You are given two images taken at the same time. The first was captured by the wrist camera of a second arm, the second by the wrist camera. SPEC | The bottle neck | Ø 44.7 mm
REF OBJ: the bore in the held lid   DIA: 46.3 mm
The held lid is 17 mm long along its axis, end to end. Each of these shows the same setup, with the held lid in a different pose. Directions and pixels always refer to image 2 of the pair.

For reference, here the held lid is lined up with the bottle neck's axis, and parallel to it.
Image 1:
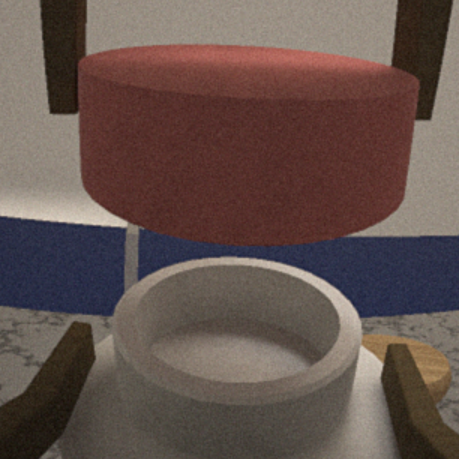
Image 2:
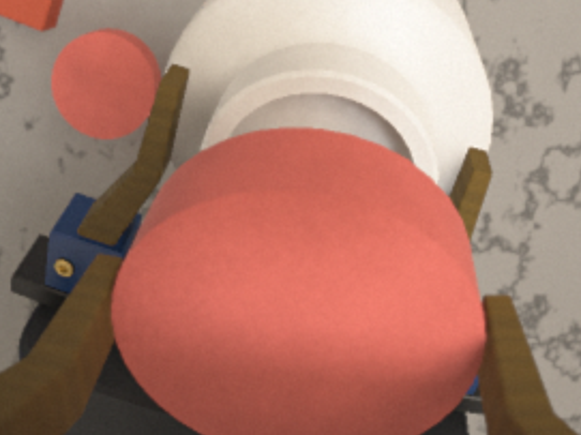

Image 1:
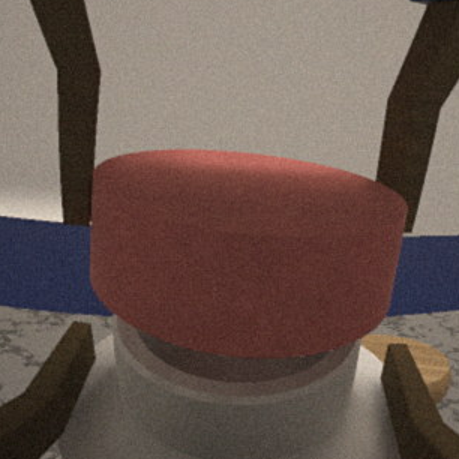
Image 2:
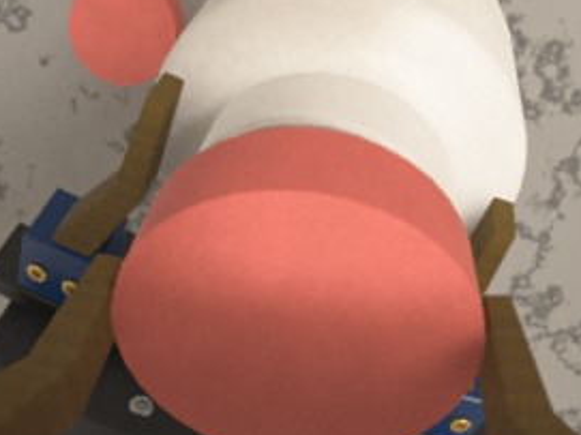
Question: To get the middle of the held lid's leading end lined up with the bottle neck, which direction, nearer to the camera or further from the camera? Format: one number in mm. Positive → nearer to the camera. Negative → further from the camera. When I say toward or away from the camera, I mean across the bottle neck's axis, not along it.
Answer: 1
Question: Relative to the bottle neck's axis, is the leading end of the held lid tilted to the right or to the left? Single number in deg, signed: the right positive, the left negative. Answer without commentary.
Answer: -4
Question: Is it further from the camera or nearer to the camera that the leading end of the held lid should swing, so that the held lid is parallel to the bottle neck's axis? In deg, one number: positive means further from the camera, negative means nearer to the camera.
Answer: -7
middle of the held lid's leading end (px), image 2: [305, 272]
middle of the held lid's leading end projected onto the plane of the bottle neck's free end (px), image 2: [313, 238]

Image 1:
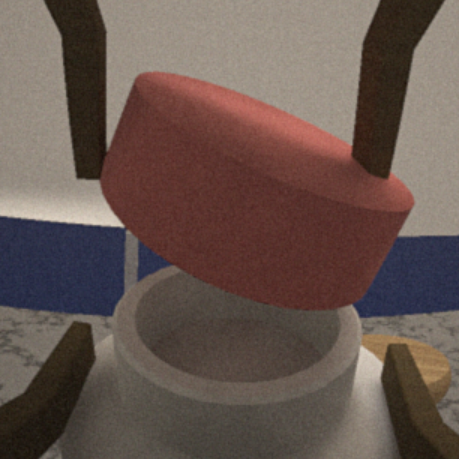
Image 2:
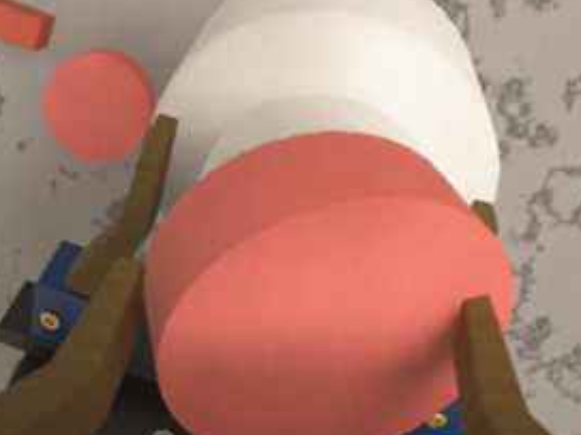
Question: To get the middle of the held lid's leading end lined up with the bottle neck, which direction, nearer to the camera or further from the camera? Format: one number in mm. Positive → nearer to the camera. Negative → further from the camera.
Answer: -6
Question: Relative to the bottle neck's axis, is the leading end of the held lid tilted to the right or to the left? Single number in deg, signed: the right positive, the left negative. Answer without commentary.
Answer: -20
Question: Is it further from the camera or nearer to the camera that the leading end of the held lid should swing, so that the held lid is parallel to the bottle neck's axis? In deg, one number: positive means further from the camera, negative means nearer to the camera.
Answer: 1
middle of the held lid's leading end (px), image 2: [310, 273]
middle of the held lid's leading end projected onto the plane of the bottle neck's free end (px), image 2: [317, 217]

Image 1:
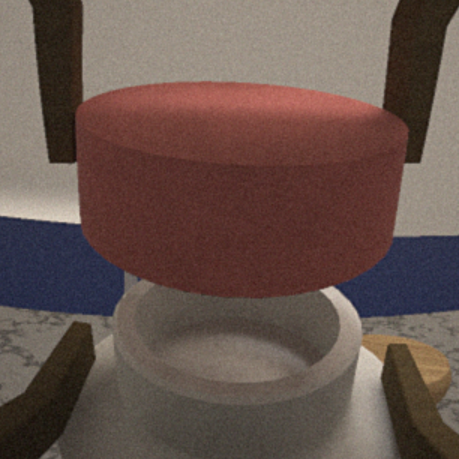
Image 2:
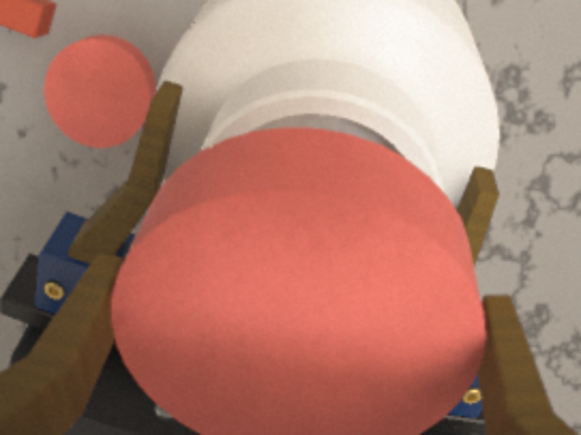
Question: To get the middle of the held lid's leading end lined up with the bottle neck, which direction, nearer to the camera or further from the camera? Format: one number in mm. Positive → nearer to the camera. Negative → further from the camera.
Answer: 0
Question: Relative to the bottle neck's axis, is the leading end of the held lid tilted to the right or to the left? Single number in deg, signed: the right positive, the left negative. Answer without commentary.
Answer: 0
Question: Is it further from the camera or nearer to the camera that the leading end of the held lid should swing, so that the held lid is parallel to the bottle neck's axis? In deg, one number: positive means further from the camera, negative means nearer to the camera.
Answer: 0
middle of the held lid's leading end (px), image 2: [304, 271]
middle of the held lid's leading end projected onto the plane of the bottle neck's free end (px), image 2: [312, 204]

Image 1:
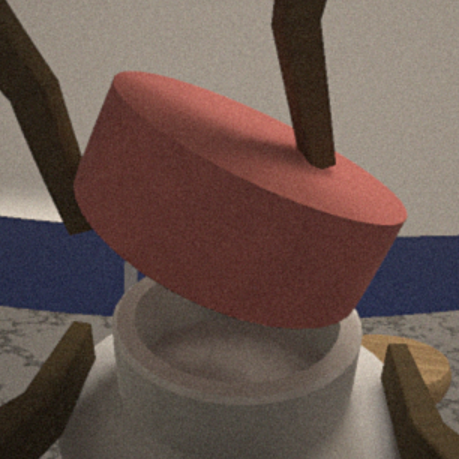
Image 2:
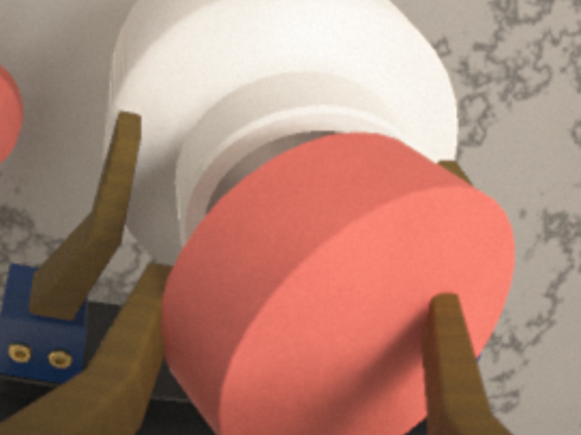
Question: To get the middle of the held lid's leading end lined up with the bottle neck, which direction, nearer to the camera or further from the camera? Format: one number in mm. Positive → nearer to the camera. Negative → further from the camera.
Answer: -2
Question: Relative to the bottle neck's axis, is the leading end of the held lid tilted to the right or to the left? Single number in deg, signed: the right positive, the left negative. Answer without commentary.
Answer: -21
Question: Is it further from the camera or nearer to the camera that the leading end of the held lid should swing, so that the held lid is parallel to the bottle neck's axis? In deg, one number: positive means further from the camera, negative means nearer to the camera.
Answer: 8
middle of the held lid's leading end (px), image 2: [312, 280]
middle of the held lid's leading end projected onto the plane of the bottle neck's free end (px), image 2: [292, 220]
